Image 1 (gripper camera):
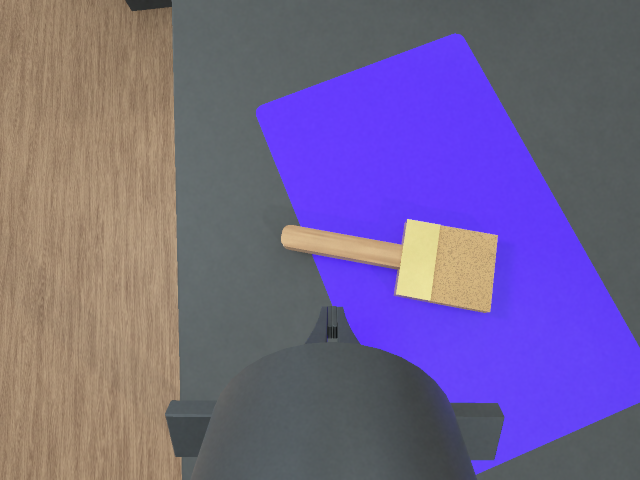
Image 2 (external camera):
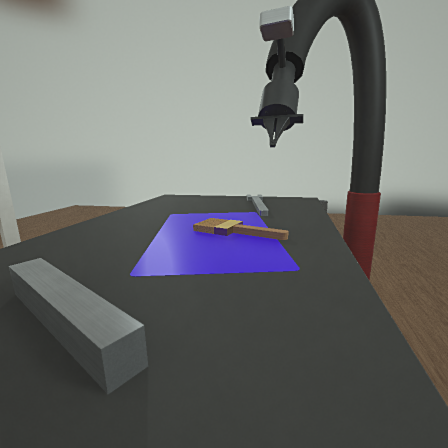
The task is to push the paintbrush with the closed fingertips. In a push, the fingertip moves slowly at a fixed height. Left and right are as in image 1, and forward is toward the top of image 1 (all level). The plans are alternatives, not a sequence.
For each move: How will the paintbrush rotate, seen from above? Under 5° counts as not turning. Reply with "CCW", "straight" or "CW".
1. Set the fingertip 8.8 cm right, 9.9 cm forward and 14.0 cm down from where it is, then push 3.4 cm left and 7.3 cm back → CW
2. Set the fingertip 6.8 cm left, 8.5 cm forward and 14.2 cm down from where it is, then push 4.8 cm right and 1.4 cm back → straight
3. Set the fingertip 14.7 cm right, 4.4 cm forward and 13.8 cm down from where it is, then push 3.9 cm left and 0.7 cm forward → straight
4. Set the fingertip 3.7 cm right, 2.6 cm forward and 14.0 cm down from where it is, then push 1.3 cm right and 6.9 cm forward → CW
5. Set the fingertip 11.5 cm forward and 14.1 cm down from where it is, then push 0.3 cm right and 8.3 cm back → CCW
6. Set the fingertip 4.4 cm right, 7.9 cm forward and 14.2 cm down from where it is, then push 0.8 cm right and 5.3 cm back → CCW
